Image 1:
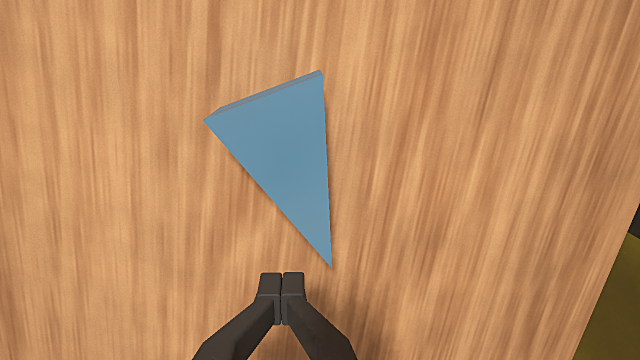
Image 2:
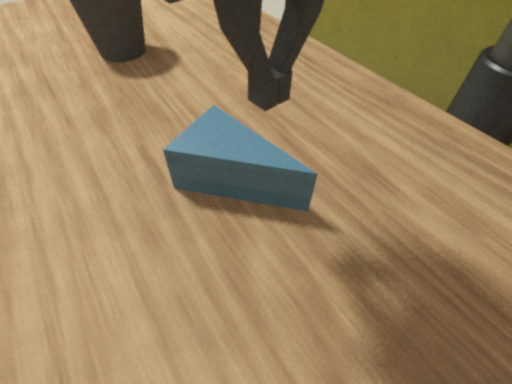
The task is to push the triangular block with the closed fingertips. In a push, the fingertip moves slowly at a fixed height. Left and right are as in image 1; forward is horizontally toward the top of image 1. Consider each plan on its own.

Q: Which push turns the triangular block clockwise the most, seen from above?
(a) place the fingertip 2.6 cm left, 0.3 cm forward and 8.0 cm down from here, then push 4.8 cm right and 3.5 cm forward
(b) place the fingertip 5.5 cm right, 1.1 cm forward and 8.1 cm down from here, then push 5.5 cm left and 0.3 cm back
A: (b)

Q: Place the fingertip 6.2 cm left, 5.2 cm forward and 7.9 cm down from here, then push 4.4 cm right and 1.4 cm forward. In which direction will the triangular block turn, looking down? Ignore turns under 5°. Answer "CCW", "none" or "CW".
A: CW

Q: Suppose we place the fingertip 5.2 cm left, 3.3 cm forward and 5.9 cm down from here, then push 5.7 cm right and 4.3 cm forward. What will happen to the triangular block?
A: It slides, and turns clockwise by about 55° (seen from above).

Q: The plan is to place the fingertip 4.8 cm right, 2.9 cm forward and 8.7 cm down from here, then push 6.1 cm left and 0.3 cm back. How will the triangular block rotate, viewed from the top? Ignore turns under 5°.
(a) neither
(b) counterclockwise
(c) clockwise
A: c
